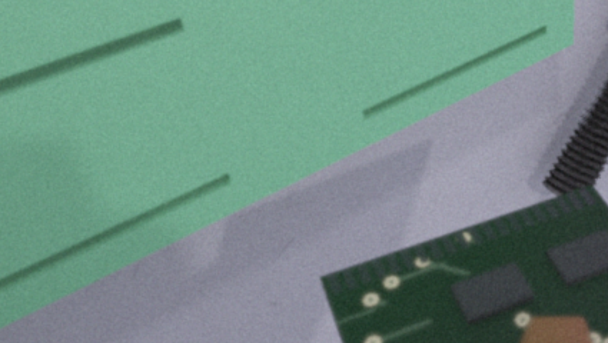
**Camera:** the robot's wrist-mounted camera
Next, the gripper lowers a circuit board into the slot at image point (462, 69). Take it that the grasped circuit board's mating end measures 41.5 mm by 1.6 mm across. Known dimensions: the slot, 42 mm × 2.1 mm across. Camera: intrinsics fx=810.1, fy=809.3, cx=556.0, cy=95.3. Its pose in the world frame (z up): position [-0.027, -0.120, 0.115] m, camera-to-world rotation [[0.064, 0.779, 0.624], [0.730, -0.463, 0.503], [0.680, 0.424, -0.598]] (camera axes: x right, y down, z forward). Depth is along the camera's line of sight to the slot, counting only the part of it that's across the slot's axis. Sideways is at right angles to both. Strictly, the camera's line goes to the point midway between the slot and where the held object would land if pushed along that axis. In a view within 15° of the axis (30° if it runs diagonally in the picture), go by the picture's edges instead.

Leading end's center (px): (464, 230)
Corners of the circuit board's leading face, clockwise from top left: (320, 275), (590, 184), (590, 191), (322, 283)
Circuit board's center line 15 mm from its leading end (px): (507, 306)
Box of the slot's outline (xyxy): [362, 24, 546, 120]
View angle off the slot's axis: 47°
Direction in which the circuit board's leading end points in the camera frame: [-0.45, -0.54, 0.71]
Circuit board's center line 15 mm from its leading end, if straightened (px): (534, 289)
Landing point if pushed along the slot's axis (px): (345, 128)
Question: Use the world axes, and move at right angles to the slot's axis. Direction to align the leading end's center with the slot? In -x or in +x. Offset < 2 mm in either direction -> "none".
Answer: none
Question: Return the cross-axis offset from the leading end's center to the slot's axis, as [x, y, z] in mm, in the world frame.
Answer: [1.2, 24.6, 0.0]
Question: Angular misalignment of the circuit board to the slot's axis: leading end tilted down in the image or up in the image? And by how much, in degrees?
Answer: Up, 14°
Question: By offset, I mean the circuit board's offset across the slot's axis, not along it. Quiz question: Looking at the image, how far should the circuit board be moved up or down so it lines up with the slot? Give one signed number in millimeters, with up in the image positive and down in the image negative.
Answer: +20.5 mm
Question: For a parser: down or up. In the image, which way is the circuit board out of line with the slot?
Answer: down
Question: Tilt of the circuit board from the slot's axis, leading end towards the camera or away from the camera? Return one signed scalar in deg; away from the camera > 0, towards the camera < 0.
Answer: 8
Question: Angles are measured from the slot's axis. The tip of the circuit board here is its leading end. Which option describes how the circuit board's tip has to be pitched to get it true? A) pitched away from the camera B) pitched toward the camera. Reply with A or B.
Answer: B
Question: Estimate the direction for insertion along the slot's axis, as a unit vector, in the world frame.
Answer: [0.00, 0.00, -1.00]
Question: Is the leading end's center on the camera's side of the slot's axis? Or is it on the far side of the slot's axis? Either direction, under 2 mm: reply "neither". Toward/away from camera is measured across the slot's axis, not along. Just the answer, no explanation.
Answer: Camera's side
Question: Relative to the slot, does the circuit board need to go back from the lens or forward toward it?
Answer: Back from the lens, 13.6 mm.
